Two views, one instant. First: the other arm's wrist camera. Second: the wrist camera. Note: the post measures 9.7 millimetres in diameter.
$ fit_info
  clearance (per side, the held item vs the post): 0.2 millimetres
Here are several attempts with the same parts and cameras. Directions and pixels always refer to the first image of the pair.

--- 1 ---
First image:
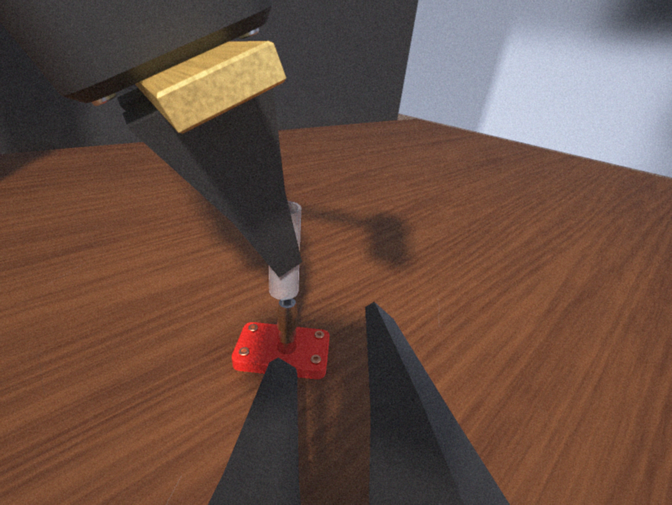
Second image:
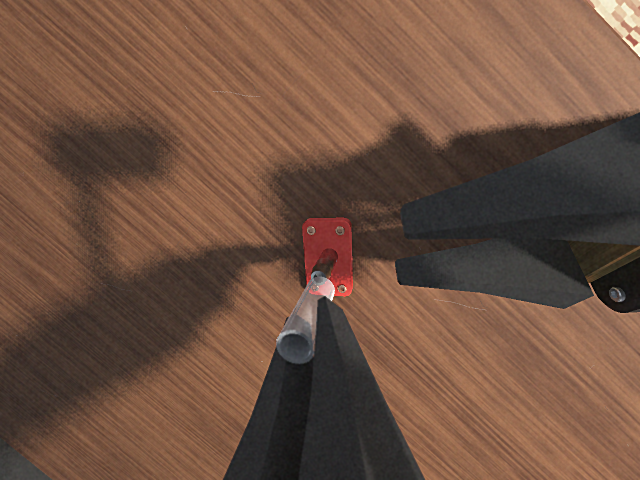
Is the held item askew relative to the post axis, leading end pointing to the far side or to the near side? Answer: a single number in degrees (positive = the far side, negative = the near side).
0
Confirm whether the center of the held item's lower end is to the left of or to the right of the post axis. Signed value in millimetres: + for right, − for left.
-1.5
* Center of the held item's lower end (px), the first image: [283, 291]
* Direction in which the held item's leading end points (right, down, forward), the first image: [-0.09, 0.84, 0.53]

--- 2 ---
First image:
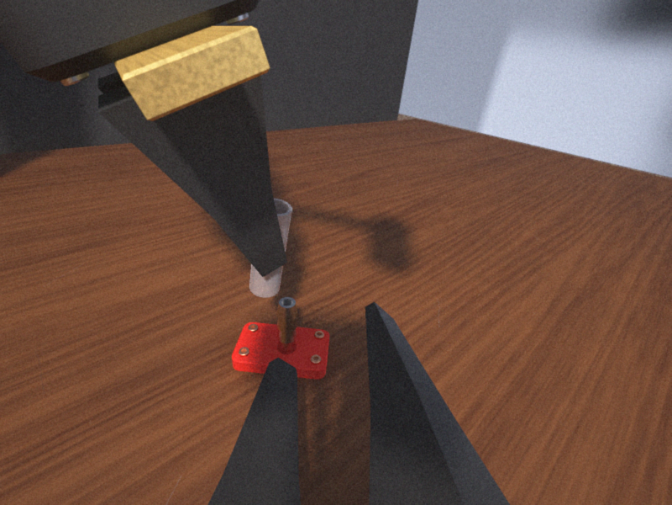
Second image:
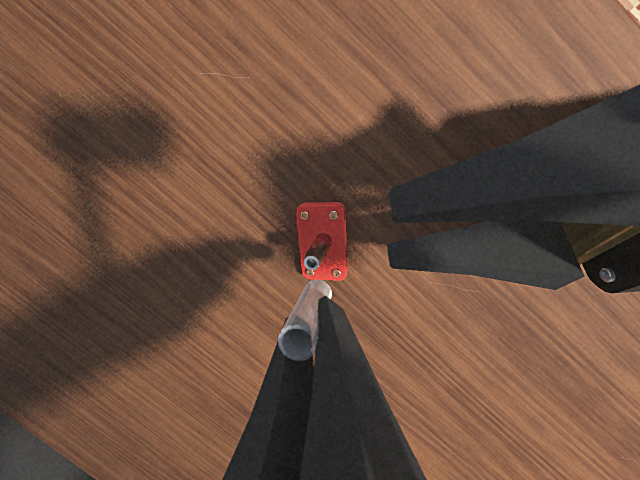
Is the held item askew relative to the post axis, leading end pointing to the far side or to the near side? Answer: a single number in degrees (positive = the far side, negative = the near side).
5
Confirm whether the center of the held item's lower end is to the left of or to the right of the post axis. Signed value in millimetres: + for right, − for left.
-9.7
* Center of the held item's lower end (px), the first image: [264, 287]
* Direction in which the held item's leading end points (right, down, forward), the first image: [-0.22, 0.79, 0.58]

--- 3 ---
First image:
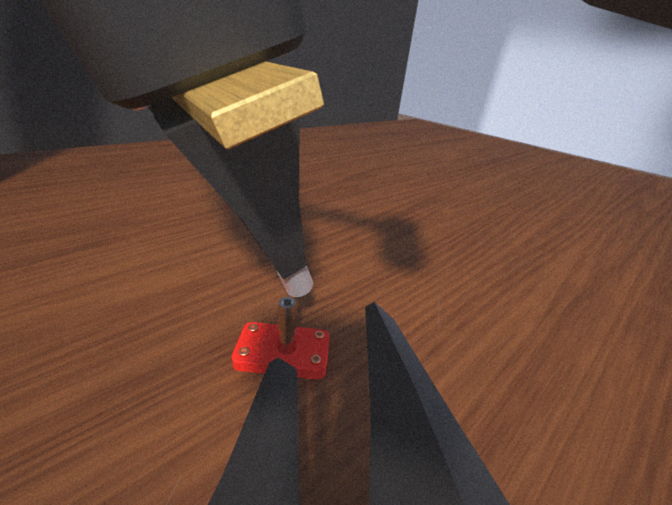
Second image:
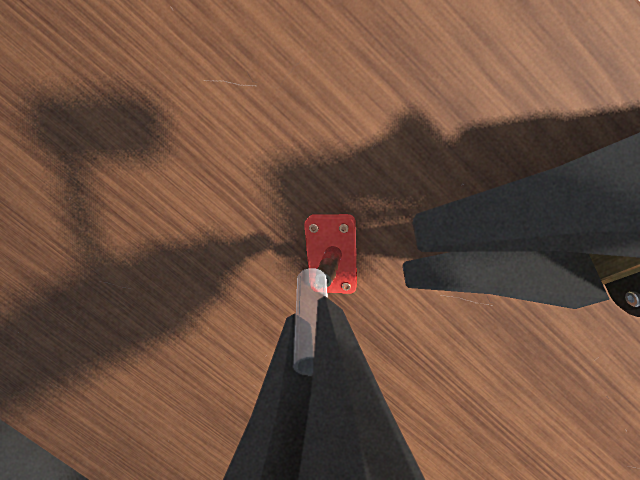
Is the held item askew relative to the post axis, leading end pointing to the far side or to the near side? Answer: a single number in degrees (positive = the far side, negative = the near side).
9
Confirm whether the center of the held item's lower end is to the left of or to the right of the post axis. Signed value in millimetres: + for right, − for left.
5.6
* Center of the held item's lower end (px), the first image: [300, 286]
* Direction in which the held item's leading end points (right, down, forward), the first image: [0.22, 0.71, 0.67]

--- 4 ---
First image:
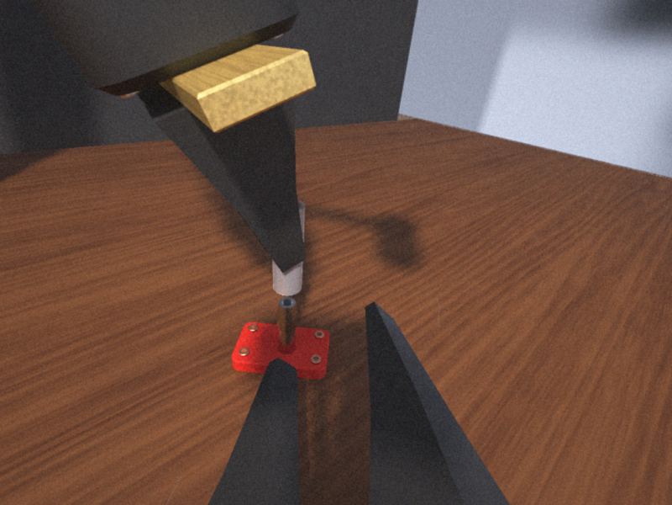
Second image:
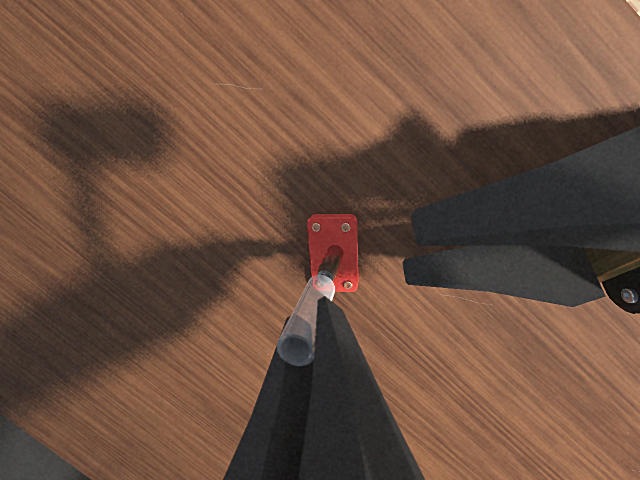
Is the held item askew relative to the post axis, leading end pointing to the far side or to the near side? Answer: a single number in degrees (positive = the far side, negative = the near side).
0
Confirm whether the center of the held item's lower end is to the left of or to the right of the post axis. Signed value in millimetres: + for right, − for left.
0.0
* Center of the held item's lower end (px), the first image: [287, 287]
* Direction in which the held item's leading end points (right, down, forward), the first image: [-0.09, 0.84, 0.53]

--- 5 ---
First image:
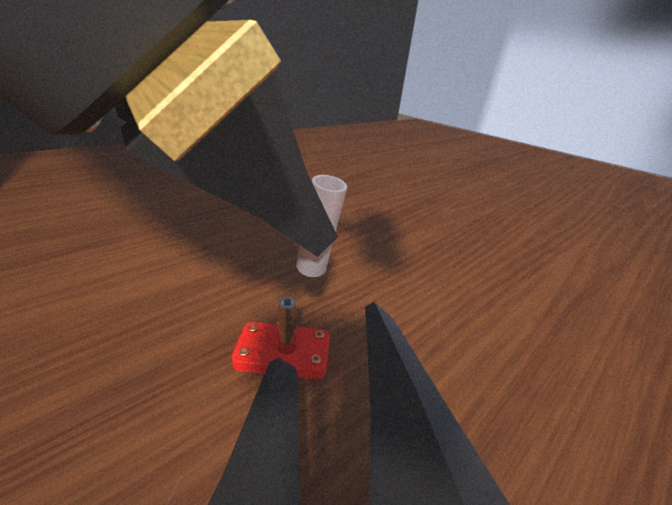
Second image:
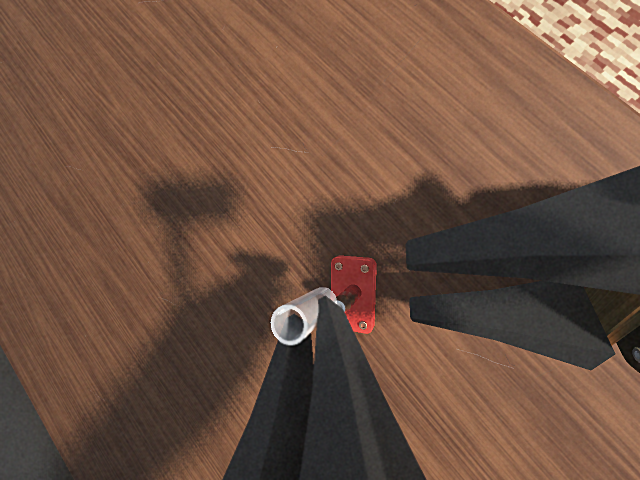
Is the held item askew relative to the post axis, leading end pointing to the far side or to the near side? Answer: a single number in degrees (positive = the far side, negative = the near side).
6
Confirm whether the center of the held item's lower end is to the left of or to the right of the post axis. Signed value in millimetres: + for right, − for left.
9.9
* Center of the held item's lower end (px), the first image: [311, 267]
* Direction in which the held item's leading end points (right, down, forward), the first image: [-0.21, 0.77, 0.61]

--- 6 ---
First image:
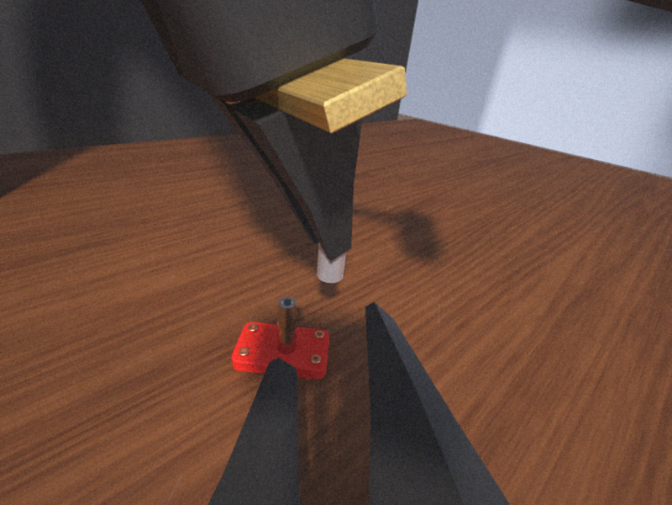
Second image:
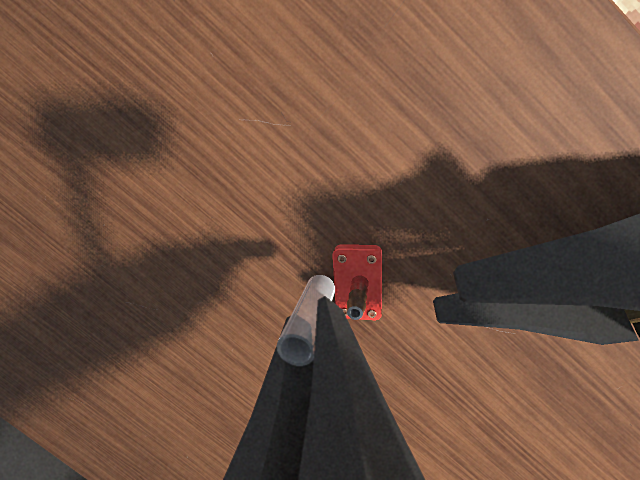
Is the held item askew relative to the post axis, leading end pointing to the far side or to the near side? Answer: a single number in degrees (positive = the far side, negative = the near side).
0
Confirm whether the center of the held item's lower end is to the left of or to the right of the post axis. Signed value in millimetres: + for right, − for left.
19.1
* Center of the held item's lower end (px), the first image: [329, 275]
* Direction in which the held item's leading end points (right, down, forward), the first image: [-0.09, 0.84, 0.53]
